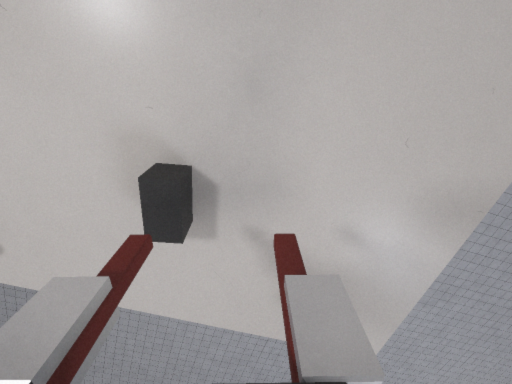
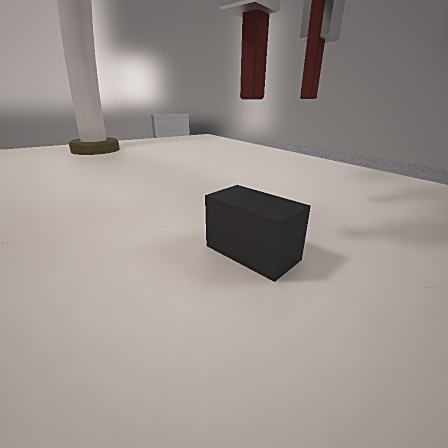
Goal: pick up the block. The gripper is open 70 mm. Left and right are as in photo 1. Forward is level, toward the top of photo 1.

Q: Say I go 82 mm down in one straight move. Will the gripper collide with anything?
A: Yes.
